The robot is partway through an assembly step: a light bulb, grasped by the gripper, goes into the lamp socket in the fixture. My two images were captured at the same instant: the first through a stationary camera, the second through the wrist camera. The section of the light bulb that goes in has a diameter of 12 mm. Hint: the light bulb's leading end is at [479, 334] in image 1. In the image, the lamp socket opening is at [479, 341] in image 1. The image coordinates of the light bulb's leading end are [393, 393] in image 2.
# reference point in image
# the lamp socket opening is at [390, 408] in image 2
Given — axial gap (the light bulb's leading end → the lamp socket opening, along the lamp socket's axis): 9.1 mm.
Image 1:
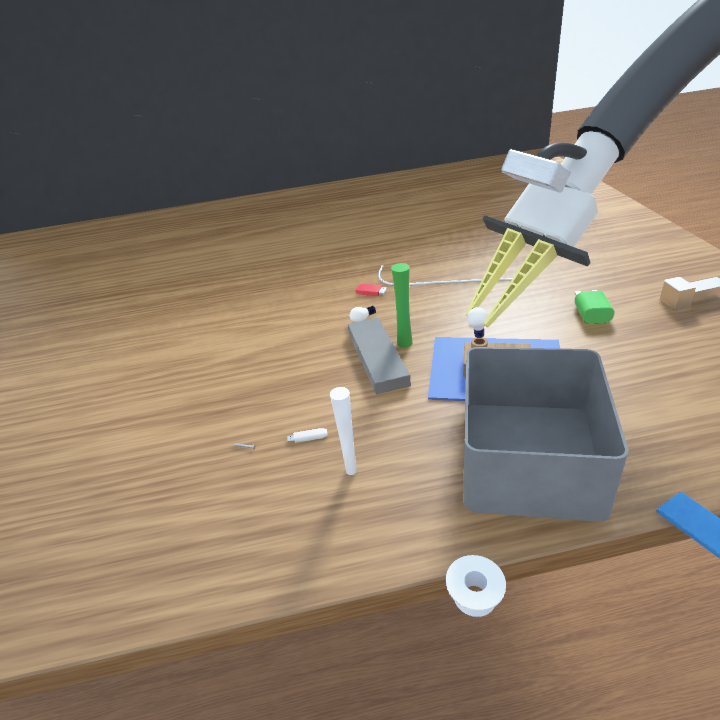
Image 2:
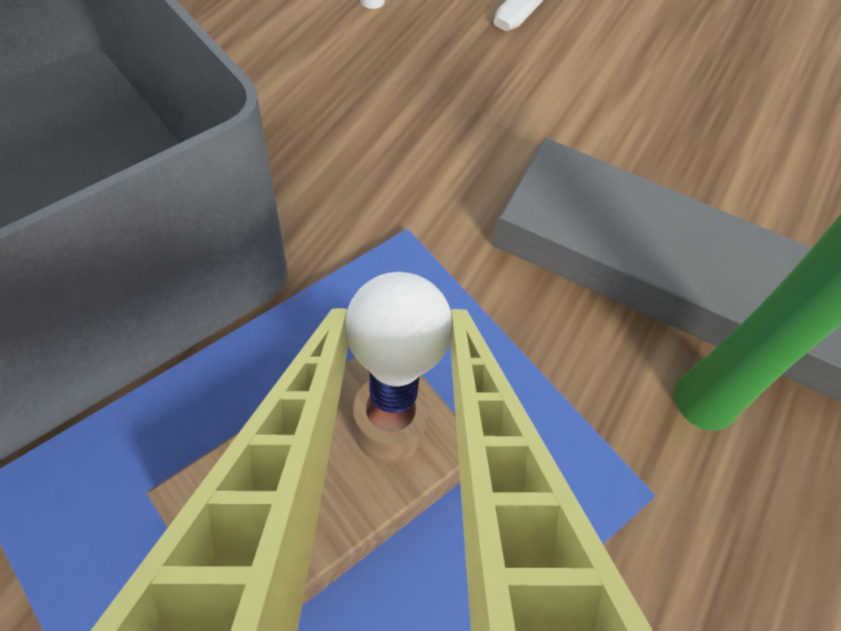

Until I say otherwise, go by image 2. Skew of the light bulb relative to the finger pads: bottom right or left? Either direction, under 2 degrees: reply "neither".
left
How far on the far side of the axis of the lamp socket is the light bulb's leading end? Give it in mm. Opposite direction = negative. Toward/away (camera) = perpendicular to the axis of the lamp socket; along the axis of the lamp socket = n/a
0.2
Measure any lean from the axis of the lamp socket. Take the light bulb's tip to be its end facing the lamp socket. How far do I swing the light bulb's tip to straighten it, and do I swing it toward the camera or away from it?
10°, away from the camera
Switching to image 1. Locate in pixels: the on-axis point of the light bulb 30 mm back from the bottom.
[477, 314]
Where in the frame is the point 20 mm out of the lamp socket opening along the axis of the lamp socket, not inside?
[480, 327]
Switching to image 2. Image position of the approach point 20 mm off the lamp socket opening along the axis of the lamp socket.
[393, 374]
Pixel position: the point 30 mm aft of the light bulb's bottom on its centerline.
[400, 313]
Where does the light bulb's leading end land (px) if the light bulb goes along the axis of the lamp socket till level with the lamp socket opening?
[391, 407]
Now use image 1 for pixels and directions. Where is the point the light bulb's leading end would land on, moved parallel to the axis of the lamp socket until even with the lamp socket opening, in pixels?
[479, 341]
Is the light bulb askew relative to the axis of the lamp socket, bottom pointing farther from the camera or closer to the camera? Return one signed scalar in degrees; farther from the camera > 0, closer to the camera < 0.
8
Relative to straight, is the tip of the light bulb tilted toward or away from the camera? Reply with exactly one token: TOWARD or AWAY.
AWAY
